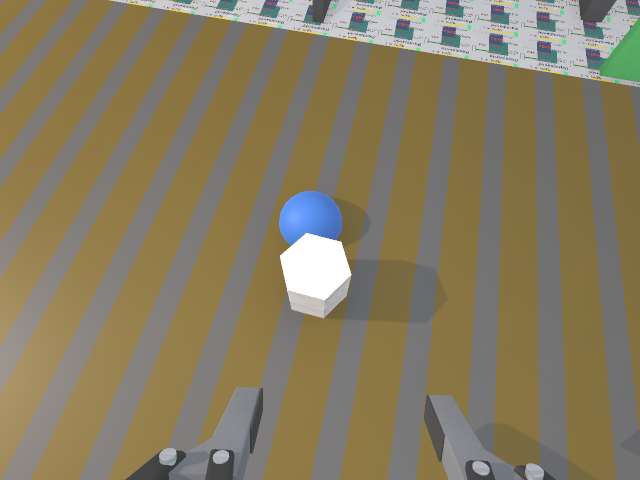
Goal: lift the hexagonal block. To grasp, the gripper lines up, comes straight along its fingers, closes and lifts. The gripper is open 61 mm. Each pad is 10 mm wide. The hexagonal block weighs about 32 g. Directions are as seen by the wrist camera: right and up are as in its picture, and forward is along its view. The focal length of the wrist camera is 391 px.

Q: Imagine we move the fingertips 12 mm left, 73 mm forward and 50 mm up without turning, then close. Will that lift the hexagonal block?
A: Yes

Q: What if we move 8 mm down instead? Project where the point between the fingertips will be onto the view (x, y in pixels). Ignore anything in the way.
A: (343, 425)

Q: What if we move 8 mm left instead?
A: (321, 403)

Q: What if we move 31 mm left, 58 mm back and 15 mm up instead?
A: (222, 445)
